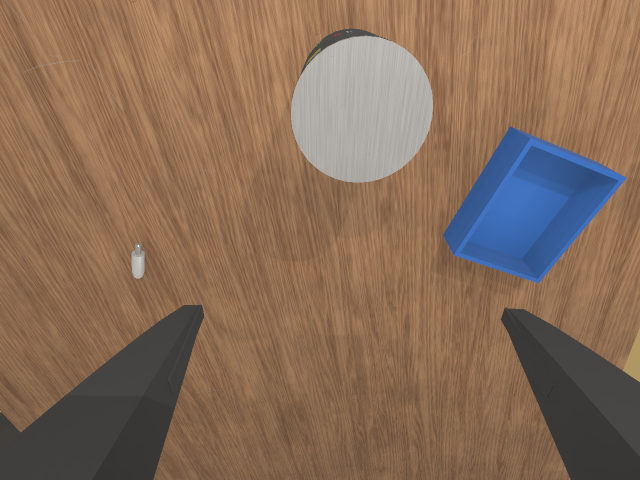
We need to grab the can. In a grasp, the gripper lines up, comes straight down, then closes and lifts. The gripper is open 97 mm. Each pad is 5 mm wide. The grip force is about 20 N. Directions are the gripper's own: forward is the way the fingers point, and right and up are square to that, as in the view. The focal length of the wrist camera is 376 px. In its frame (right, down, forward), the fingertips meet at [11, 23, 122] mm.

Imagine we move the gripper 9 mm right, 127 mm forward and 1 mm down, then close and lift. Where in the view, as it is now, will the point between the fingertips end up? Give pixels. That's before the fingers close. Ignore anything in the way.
[354, 172]

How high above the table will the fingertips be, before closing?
92 mm

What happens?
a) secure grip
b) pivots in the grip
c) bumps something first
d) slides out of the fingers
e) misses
d

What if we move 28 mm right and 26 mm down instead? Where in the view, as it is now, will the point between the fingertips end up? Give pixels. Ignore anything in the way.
[425, 367]

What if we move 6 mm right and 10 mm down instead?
[369, 333]

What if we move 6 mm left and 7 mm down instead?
[332, 326]

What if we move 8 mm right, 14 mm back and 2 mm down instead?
[383, 347]

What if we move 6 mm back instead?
[353, 325]

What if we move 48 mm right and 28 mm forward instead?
[472, 264]

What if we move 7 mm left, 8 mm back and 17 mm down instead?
[330, 367]
